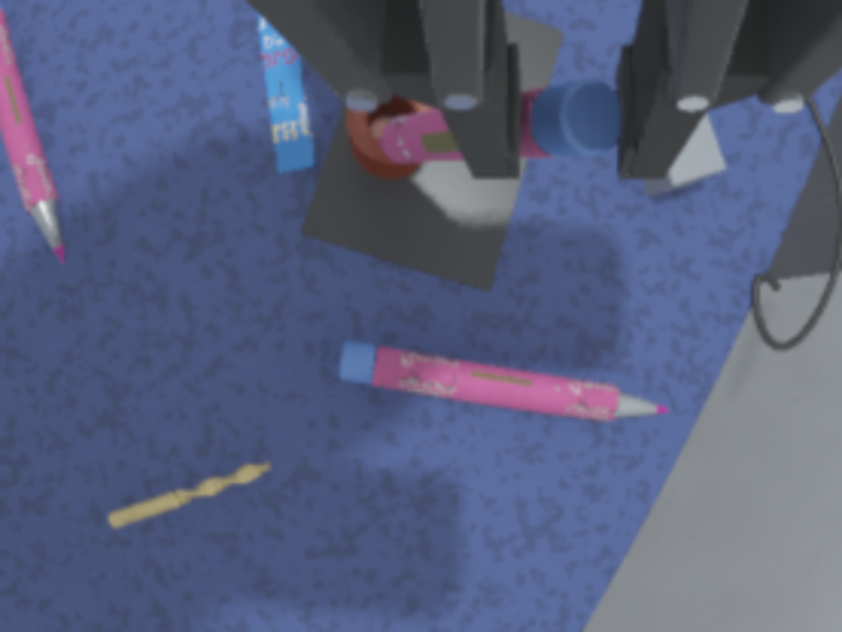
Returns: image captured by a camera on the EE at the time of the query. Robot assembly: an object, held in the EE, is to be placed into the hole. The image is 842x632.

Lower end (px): (380, 142)
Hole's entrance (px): (391, 117)
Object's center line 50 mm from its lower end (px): (430, 136)
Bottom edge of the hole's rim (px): (390, 141)
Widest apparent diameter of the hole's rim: 50 px
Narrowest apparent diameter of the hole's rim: 48 px
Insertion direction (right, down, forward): [-0.23, 0.13, 0.96]
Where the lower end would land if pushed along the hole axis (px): (380, 143)
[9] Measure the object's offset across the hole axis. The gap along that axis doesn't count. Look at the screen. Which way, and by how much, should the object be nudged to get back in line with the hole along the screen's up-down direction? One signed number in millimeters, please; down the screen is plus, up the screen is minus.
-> -10.3 mm
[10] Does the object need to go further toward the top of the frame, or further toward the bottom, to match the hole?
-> Further toward the top
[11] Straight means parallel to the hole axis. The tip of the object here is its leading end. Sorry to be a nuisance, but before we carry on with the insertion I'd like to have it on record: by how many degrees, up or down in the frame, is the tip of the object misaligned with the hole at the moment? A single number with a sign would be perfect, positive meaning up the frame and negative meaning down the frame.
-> +10°
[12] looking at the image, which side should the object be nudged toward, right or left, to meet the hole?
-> right
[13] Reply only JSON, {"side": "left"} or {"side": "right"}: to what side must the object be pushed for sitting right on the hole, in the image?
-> {"side": "right"}
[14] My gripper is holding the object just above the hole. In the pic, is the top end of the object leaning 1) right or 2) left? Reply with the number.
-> 1
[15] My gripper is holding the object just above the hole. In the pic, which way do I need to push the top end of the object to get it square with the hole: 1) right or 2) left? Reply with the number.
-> 2
